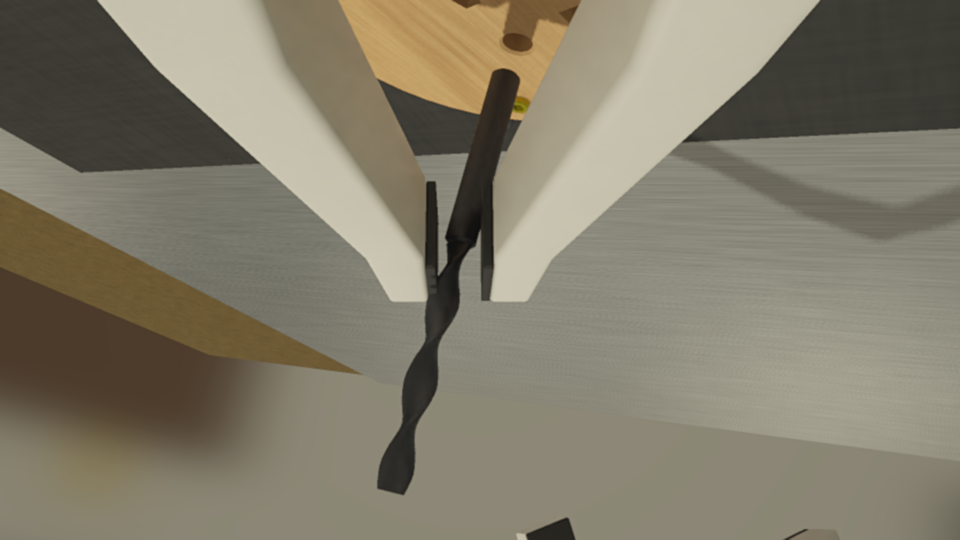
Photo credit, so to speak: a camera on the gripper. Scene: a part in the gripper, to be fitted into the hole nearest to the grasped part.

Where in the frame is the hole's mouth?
[517, 44]
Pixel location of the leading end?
[506, 75]
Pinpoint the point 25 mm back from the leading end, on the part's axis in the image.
[474, 189]
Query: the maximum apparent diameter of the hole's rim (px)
31 px
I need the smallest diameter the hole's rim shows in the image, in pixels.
18 px
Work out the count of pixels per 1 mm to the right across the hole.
5.1
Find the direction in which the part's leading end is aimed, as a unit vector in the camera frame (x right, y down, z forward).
[0.25, -0.92, 0.31]
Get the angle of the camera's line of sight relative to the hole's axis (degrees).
56°
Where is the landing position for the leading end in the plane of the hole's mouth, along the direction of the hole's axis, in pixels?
[514, 42]
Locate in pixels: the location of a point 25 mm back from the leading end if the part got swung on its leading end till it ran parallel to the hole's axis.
[480, 190]
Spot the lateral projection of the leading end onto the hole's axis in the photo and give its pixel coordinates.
[509, 77]
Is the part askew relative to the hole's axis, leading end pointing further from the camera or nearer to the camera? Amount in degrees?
0°
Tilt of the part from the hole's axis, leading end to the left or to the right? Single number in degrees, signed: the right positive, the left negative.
2
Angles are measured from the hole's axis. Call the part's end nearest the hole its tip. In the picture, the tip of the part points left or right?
right
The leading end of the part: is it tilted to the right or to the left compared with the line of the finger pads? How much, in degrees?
Right, 15°
